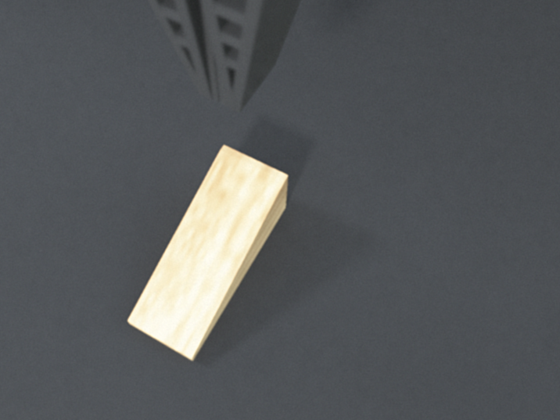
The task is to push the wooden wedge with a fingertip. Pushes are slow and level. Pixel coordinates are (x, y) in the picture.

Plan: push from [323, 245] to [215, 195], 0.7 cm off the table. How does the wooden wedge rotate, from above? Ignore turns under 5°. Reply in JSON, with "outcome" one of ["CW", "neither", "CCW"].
{"outcome": "CCW"}
